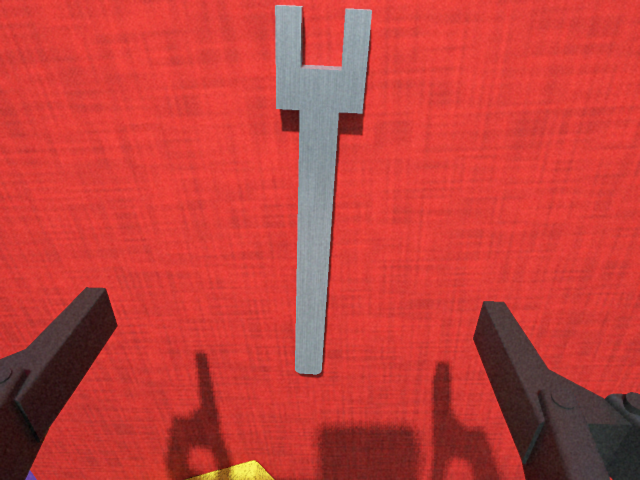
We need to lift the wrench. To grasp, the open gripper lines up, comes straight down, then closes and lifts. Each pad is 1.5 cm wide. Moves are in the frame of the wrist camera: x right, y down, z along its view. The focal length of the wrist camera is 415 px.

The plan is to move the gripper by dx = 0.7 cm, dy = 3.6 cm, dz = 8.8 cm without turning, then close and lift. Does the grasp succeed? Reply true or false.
true

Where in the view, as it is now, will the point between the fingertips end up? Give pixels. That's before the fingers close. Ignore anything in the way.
(318, 355)

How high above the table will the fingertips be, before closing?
0.3 cm

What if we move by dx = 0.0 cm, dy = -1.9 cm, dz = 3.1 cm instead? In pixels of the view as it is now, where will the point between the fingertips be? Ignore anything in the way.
(298, 246)
